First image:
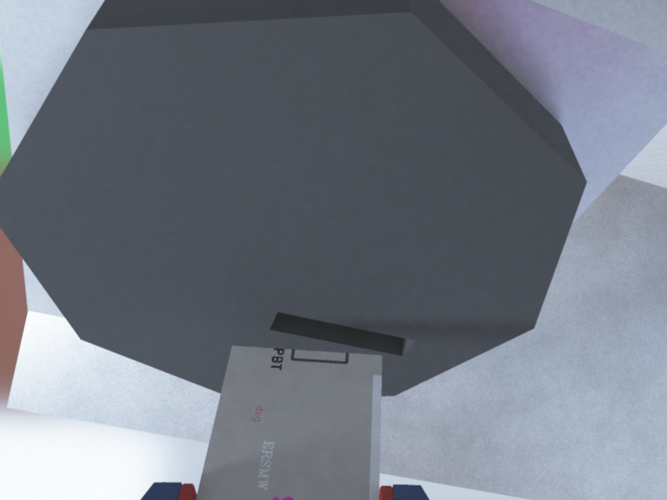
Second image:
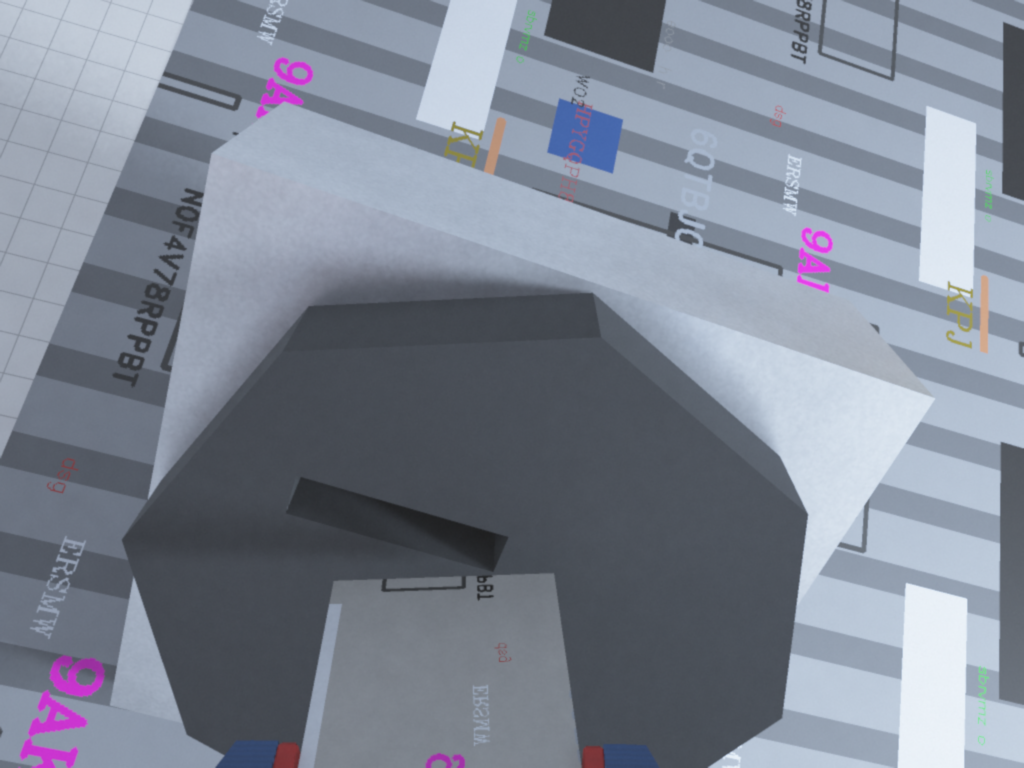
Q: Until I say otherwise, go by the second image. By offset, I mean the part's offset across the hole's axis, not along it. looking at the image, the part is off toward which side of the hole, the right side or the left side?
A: the right side
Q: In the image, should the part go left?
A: Yes
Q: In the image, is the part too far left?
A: No
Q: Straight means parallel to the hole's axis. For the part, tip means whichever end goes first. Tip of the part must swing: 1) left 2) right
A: 2
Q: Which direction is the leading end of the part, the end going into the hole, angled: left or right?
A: left
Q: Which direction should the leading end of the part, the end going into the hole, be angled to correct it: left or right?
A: right
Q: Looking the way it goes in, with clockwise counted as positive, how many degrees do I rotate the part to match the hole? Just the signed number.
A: +19
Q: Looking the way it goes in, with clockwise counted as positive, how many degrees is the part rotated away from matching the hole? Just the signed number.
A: -19
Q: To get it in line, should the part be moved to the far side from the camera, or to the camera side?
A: To the camera side, 3.5 mm.
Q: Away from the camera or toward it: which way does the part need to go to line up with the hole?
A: toward
